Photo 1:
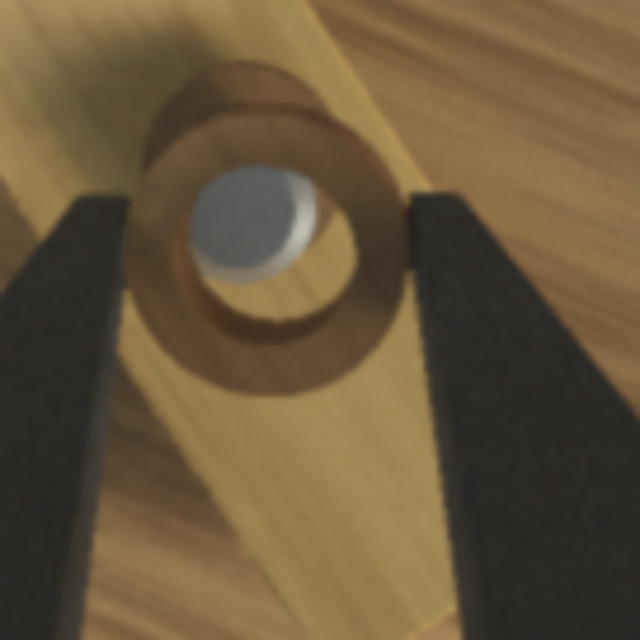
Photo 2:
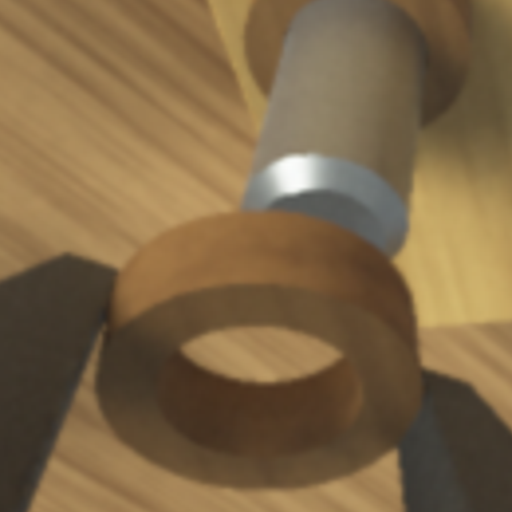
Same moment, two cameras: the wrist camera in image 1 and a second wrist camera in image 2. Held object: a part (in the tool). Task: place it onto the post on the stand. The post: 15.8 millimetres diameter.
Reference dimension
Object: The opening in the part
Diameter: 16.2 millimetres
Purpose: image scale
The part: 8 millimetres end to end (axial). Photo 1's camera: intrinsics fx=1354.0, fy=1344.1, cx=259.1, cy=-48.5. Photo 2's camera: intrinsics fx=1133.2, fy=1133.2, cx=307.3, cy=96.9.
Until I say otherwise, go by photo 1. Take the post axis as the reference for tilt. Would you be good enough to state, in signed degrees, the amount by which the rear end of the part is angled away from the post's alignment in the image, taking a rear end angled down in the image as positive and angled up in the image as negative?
+3°
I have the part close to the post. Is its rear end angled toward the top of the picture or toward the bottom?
Bottom
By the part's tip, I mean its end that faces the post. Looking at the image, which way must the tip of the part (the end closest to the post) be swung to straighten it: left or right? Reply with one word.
left
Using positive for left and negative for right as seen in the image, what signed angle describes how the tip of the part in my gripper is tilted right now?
-7°
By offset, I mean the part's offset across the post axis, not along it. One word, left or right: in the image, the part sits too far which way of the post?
right
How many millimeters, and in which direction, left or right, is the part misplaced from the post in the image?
4 mm, right
